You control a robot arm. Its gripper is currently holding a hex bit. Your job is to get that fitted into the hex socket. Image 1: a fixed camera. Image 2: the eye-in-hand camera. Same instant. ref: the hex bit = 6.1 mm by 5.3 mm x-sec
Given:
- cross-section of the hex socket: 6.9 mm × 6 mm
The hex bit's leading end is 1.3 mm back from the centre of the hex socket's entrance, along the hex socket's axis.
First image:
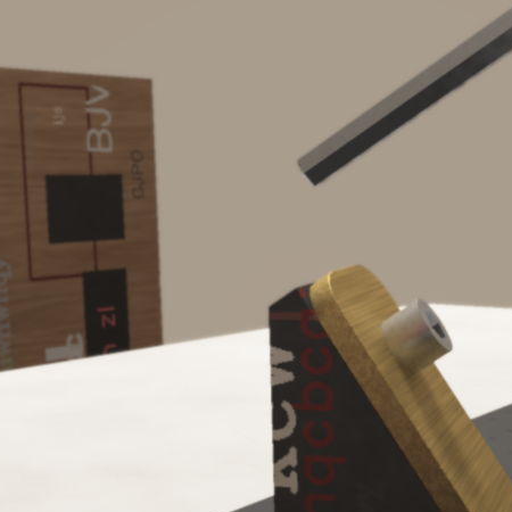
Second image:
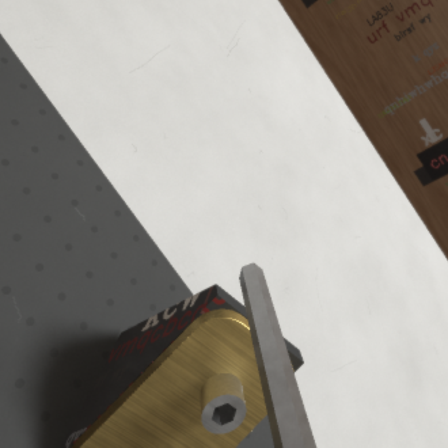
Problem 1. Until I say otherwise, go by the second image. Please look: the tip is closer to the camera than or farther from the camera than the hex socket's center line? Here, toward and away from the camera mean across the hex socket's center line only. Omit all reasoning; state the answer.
closer
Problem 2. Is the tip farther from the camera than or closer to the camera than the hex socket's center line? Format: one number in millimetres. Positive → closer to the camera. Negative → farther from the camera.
38.8
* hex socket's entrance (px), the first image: (435,324)
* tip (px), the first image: (307,173)
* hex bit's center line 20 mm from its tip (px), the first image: (404,105)
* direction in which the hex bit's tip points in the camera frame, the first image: [-0.80, 0.51, 0.32]
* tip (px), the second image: (250,272)
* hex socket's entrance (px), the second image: (224,414)
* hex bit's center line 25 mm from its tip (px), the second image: (266,334)
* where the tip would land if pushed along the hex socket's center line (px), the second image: (249,270)
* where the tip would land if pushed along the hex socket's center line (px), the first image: (301,178)
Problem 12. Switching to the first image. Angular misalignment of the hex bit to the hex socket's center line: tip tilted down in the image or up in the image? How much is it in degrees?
1.0 degrees up
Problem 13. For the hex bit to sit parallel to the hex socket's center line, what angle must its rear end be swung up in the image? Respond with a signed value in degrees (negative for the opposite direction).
1.0
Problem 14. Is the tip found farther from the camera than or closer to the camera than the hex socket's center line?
closer
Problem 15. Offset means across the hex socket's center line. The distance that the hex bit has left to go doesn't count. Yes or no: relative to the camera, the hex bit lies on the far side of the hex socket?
No
